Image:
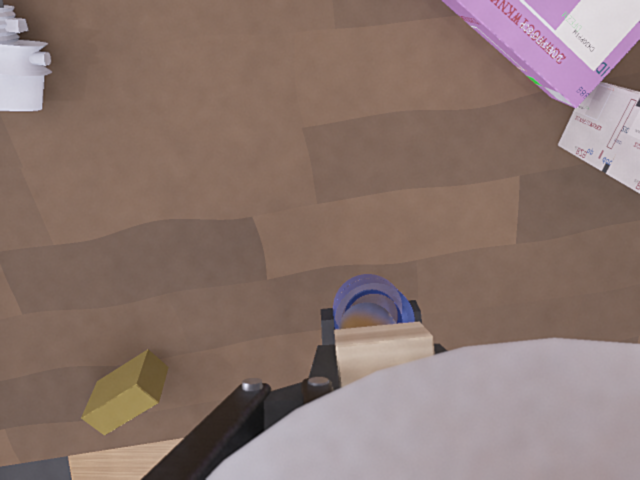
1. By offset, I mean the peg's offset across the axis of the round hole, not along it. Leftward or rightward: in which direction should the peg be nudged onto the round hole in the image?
Rightward
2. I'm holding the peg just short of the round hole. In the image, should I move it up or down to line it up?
up
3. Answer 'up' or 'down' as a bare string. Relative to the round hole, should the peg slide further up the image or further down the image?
up
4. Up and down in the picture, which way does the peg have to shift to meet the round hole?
Up
